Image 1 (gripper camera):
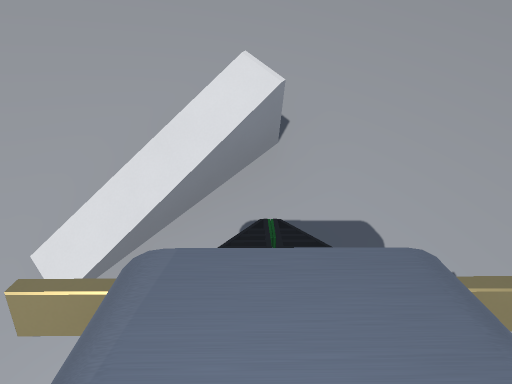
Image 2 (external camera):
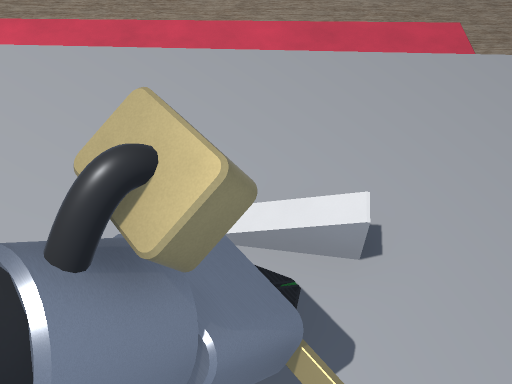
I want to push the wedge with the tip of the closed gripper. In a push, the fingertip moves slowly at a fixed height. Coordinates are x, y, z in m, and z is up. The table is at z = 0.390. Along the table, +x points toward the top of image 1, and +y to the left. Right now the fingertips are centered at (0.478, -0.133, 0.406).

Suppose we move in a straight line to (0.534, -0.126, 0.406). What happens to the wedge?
It slides, and turns counterclockwise by about 15° (seen from above).
